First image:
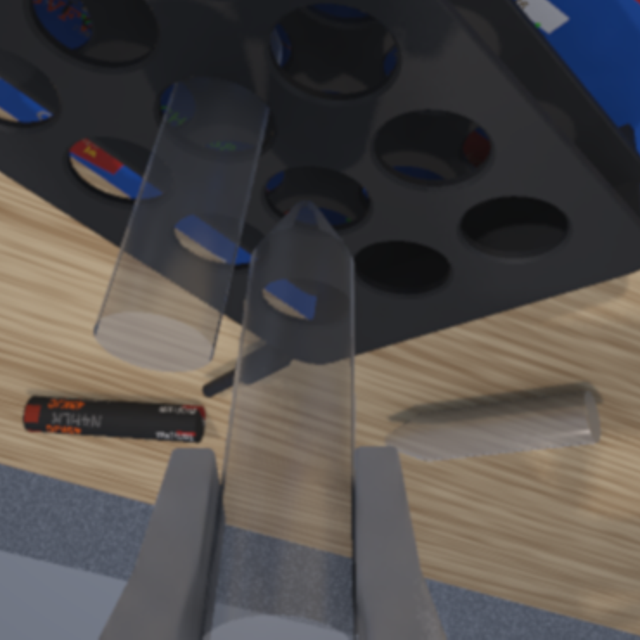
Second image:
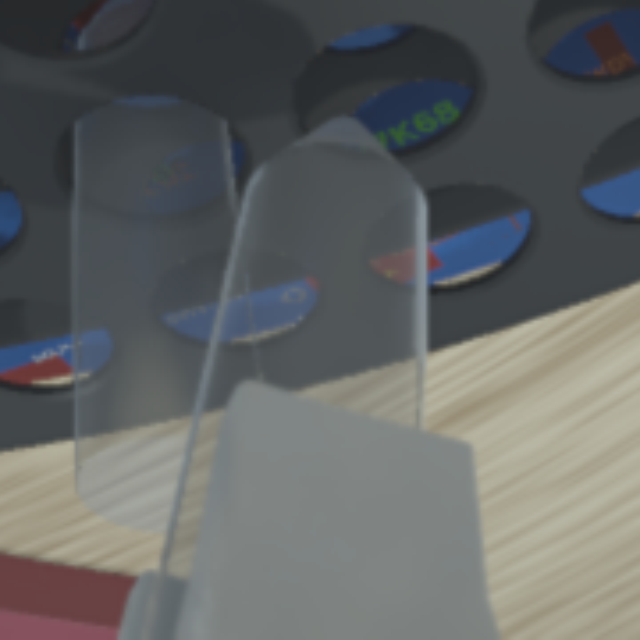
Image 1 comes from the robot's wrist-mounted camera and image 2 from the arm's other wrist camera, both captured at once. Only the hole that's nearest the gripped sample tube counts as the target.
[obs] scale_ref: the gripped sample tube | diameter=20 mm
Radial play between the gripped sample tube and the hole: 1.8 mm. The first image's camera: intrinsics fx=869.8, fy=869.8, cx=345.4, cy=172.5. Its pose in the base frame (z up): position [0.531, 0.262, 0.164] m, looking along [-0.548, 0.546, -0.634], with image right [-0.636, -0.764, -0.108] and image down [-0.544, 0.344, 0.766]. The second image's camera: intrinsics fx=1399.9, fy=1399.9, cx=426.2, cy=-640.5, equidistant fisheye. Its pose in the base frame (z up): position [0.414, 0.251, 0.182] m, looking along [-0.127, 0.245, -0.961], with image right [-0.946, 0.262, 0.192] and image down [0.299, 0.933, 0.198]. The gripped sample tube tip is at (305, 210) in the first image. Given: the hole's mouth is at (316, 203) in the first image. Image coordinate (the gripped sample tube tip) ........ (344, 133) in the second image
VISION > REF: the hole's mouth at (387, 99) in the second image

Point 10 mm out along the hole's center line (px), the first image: (310, 240)
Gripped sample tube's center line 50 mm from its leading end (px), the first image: (293, 397)
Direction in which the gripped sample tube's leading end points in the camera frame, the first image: [0.00, -0.58, 0.82]
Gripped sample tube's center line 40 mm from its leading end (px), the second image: (319, 338)
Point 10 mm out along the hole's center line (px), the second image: (401, 152)
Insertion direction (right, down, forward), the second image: [-0.19, -0.20, 0.96]
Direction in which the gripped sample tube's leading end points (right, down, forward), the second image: [0.01, 0.00, 1.00]
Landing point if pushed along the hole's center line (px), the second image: (336, 96)
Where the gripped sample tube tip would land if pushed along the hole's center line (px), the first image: (310, 184)
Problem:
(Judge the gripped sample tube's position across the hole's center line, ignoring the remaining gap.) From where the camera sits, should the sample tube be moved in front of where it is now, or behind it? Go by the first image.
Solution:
behind
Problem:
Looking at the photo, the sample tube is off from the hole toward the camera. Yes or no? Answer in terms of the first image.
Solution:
Yes
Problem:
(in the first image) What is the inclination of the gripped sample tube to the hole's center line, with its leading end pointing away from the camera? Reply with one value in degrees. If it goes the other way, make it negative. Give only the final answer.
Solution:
15.8
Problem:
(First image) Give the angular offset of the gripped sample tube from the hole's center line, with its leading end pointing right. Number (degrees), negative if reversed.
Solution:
-4.0
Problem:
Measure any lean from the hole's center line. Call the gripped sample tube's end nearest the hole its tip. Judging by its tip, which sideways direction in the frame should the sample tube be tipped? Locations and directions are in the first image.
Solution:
Right
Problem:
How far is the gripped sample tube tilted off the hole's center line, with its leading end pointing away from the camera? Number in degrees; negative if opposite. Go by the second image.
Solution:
13.4
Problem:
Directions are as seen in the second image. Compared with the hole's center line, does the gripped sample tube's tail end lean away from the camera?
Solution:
No
